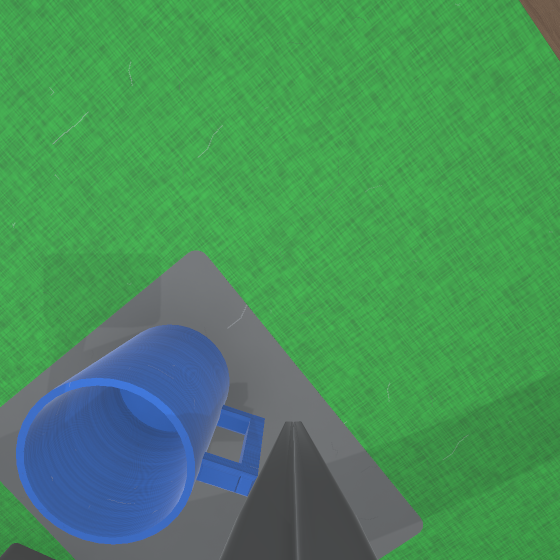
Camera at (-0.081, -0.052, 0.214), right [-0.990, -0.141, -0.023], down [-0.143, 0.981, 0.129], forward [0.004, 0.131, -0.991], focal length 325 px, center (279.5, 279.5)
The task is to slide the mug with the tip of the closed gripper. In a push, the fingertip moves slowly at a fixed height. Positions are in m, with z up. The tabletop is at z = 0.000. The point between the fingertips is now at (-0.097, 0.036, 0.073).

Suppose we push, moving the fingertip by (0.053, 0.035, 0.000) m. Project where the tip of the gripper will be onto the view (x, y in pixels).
(172, 481)

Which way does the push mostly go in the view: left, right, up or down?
left

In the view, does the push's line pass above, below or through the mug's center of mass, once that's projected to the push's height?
Below it

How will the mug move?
It slides, and turns clockwise by about 15° (seen from above).

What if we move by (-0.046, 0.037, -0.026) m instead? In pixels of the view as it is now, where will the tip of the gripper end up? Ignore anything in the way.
(364, 476)
